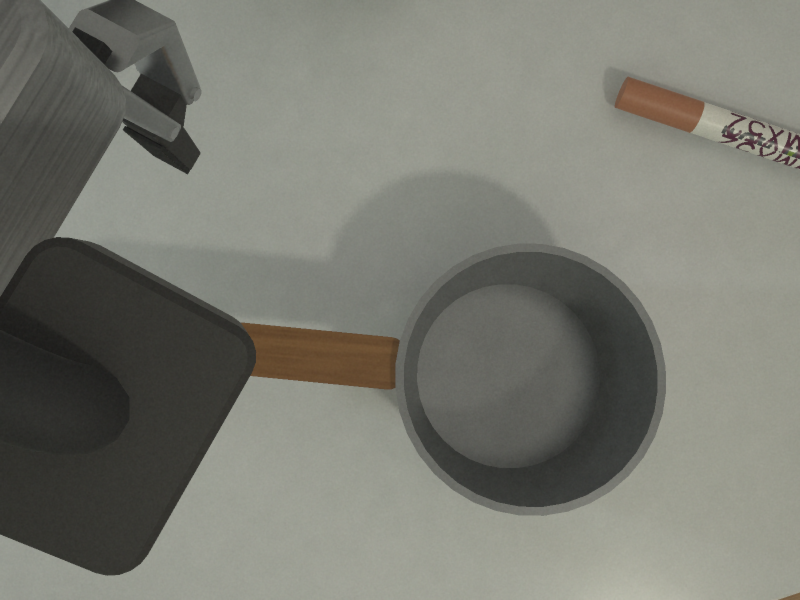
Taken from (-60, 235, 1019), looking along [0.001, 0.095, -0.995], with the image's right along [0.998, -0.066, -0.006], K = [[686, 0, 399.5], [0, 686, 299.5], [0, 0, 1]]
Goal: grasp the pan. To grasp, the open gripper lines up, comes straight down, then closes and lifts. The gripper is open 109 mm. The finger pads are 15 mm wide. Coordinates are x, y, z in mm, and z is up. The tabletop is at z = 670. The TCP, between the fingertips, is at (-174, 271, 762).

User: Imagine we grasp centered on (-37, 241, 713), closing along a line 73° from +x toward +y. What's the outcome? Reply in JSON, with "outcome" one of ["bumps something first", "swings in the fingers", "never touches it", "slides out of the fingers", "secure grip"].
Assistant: {"outcome": "bumps something first"}
